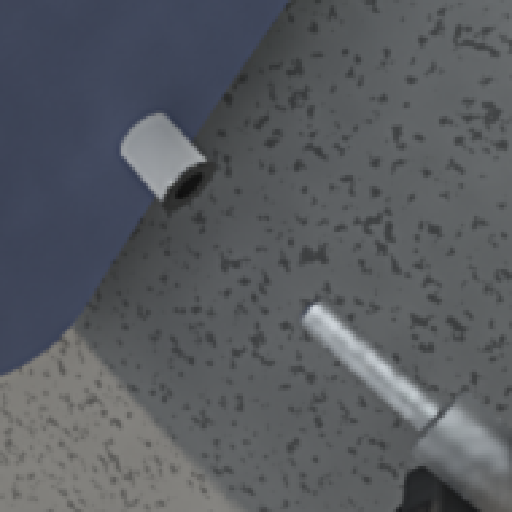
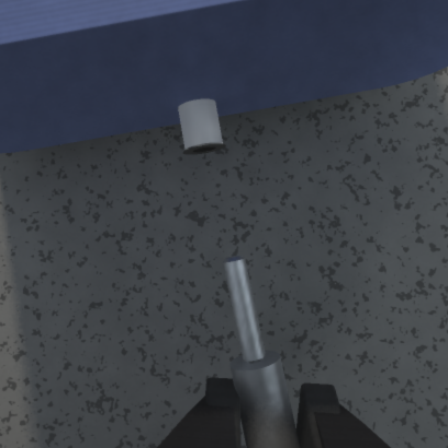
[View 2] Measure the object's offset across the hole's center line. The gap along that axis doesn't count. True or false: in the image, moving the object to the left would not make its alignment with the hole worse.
True
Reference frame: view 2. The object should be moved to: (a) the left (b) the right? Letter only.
a
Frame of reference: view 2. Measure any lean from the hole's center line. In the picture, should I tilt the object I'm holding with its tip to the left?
No
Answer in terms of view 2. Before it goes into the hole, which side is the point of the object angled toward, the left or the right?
It's angled toward the left.
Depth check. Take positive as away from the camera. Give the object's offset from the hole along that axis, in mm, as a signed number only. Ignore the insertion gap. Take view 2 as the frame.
-2.2
